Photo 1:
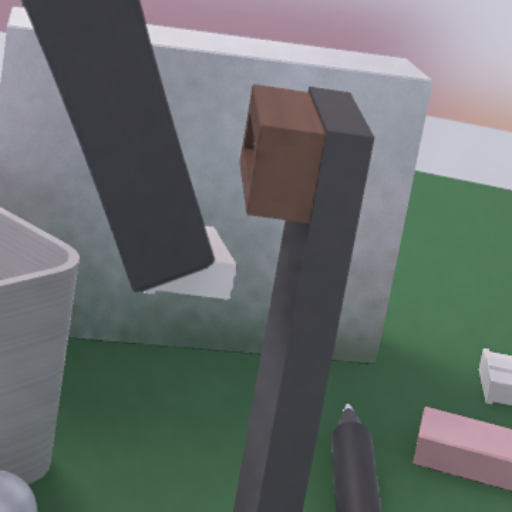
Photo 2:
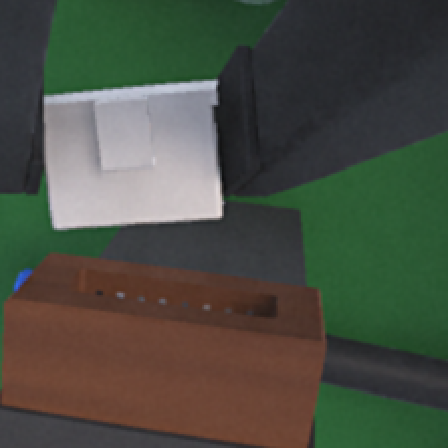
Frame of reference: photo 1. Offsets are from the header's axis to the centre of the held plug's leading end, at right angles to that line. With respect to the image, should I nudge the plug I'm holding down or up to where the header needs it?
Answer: up

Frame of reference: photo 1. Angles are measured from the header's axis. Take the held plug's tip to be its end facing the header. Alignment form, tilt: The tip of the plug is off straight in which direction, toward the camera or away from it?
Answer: The tip is off straight by 11° away from the camera.

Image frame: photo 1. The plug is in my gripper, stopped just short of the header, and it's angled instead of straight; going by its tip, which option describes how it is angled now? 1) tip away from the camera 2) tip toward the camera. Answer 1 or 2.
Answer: 1

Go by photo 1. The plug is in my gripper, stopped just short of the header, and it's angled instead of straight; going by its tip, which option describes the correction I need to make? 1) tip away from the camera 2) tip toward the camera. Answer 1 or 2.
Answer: 2
